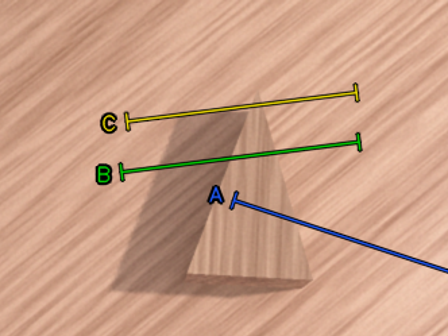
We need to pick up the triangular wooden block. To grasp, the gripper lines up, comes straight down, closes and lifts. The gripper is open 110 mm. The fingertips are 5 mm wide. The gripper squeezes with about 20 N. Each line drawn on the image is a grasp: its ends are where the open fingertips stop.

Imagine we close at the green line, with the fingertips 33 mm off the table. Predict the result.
It's held firmly, and lifts cleanly.
